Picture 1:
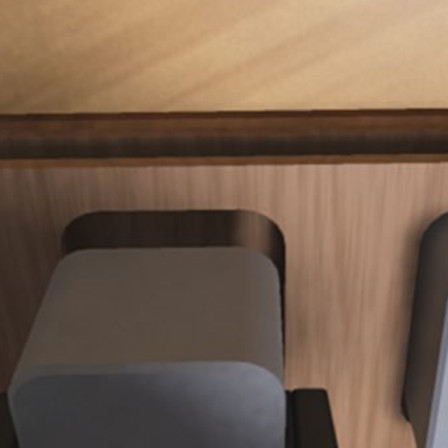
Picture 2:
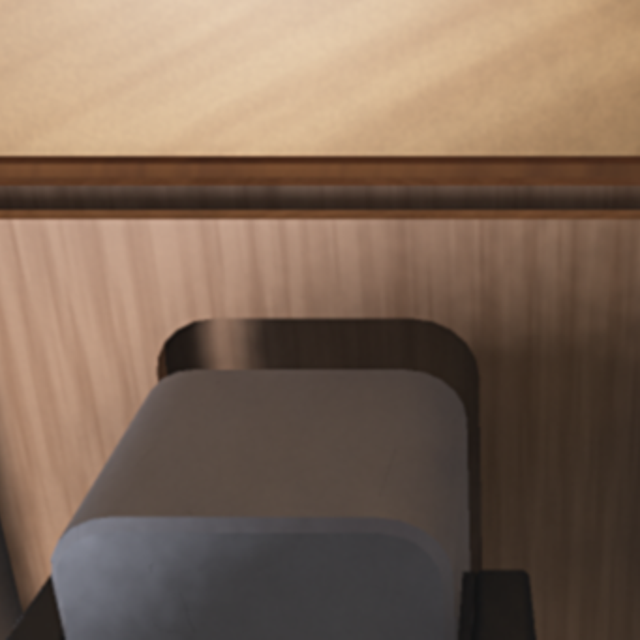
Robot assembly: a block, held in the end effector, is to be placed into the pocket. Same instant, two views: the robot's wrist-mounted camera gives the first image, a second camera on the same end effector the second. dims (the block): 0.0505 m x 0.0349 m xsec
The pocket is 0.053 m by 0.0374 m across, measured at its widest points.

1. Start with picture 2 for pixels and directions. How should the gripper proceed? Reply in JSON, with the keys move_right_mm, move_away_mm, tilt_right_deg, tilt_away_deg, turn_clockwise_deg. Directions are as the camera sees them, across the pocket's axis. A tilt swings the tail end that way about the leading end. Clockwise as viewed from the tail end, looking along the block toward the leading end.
{"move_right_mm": -0.2, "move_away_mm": -0.1, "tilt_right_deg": 0, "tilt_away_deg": 0, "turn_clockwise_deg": 0}
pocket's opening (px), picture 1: (180, 333)
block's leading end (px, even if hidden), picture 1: (175, 365)
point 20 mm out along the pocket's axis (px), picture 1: (168, 427)
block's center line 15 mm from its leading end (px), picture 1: (165, 442)
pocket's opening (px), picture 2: (329, 507)
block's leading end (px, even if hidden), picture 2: (319, 552)
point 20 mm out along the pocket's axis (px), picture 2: (295, 635)
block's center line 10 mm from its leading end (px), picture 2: (302, 619)
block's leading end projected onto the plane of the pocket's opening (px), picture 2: (331, 508)
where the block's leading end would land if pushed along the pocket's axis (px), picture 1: (179, 332)
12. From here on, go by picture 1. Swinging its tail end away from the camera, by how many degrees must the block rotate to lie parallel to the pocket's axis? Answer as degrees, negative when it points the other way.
0
